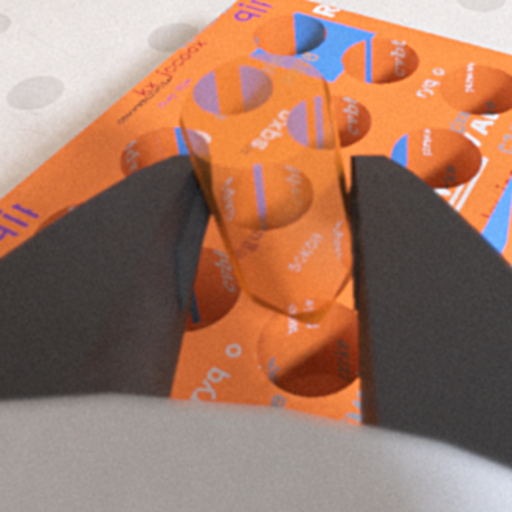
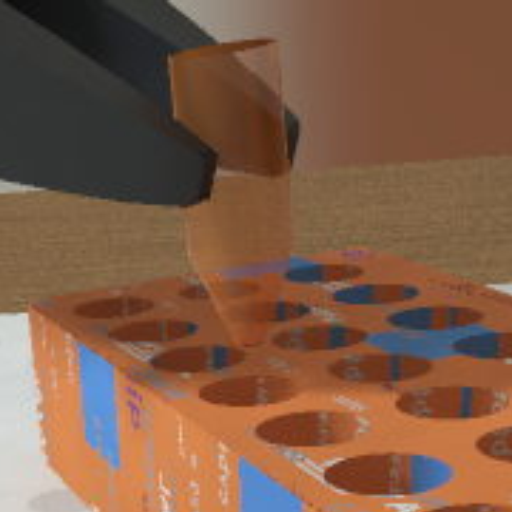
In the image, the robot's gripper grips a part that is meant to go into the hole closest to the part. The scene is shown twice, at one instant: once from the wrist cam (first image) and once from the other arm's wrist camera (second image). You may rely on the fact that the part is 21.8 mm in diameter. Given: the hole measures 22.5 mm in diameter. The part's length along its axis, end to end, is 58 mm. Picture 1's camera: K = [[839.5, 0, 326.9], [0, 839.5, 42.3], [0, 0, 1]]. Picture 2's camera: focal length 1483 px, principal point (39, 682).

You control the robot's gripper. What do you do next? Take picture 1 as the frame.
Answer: Tilt the part's tail end 6 degrees right and 8 degrees away from the camera, pivoting on its tip. Then push it straight in.
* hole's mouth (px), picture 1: (314, 345)
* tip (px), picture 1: (312, 312)
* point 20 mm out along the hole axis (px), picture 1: (309, 277)
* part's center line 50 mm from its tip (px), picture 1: (265, 143)
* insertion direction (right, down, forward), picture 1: [0.03, 0.82, 0.57]
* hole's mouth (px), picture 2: (250, 390)
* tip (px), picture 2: (250, 345)
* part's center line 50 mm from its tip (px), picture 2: (226, 92)
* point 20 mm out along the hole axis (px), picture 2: (247, 296)
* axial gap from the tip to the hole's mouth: 9.8 mm
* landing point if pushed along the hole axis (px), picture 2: (251, 390)
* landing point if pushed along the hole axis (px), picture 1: (314, 344)
